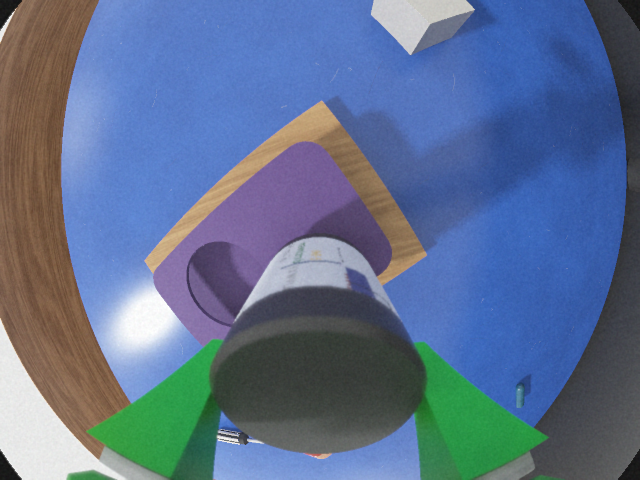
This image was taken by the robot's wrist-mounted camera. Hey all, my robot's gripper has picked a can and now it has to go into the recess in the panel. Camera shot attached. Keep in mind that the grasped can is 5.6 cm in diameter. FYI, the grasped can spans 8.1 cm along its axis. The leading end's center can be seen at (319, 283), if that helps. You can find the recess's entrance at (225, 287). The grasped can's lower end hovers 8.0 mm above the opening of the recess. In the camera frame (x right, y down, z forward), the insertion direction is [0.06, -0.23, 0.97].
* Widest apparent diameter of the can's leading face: 95 px
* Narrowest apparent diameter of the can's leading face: 87 px
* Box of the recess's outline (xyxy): [186, 241, 270, 327]
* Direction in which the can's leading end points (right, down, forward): [0.00, -0.23, 0.97]
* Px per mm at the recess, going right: 1.4
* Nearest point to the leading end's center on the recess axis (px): (220, 293)
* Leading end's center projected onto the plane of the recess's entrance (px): (320, 277)

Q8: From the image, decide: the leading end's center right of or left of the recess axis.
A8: Right

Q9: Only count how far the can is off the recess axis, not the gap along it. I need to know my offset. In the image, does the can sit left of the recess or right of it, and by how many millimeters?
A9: Right of it, 59.7 mm

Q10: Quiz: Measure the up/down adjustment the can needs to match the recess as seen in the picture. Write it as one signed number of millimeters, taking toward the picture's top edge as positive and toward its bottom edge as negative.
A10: -9.7 mm

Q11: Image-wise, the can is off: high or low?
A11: High

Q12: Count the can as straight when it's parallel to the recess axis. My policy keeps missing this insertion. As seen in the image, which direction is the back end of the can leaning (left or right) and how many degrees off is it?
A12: Right, 3 degrees
